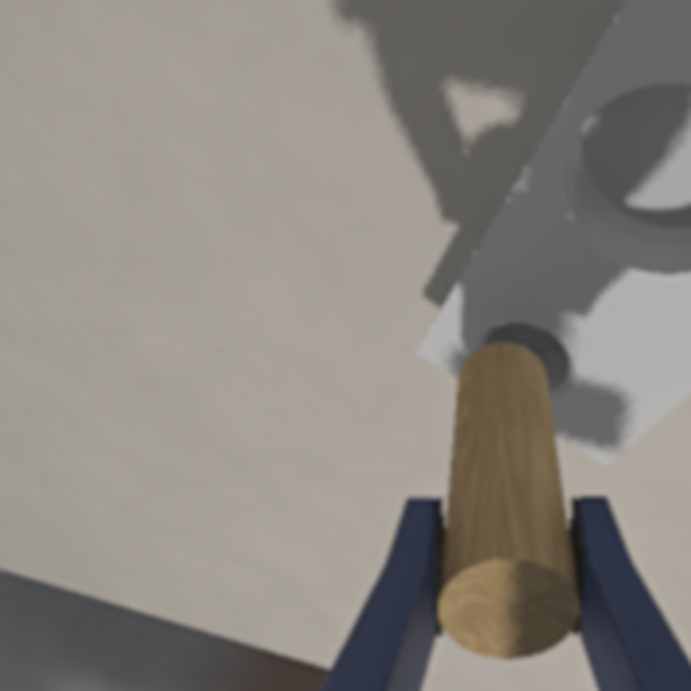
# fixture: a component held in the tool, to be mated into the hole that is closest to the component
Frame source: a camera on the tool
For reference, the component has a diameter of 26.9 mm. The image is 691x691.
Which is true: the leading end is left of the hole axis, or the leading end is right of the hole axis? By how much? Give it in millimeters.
3.7 mm left
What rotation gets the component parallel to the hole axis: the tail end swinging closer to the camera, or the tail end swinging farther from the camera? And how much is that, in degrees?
19 deg farther
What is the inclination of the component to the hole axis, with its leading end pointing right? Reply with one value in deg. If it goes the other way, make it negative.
-12
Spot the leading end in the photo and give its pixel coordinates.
[502, 382]
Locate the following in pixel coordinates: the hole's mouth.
[523, 363]
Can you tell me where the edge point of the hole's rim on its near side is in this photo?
[537, 331]
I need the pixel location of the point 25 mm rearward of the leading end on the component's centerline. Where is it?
[503, 428]
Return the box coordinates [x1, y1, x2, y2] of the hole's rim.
[480, 326, 568, 396]
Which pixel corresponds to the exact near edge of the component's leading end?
[514, 343]
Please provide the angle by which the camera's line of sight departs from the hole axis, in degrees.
44
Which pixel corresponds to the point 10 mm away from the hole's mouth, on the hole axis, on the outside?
[514, 384]
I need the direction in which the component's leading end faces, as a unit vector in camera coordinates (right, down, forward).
[0.01, -0.49, 0.87]
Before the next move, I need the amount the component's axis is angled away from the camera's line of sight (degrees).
29
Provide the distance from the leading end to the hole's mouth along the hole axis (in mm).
12.9
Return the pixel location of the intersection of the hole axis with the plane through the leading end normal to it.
[512, 390]
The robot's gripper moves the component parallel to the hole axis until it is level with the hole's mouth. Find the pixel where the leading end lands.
[514, 355]
